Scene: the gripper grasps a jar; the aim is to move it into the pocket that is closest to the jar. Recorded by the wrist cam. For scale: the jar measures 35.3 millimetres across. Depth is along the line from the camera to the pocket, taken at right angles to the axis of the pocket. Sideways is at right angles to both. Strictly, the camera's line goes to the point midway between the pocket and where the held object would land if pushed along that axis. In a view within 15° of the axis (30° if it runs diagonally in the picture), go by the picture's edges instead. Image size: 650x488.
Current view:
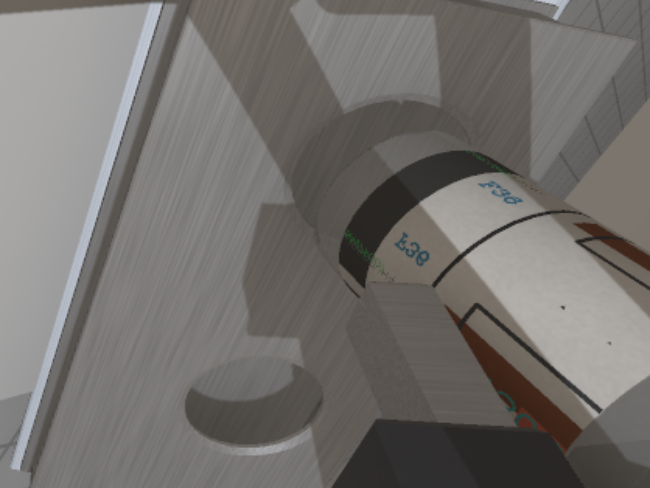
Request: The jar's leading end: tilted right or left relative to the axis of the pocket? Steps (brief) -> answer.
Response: Leading end at (387,201)
30 mm back along its center line: (524,312)
If it were straight, that would be at (480,317)
The difference has a component of 39.1 px right
At about 6.91 px/mm, that's 39.1 / 6.91 = 5.7 mm
Its back end leans asin(5.7 / 30) = 11° that way, so its leading end points left
=> Left
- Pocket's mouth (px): (382,178)
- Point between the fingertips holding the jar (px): (548,310)
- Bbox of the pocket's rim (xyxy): [293, 102, 474, 244]
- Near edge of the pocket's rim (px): (336,122)
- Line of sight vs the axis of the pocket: 43°
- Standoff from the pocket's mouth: 6.3 mm
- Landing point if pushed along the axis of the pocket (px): (373,183)
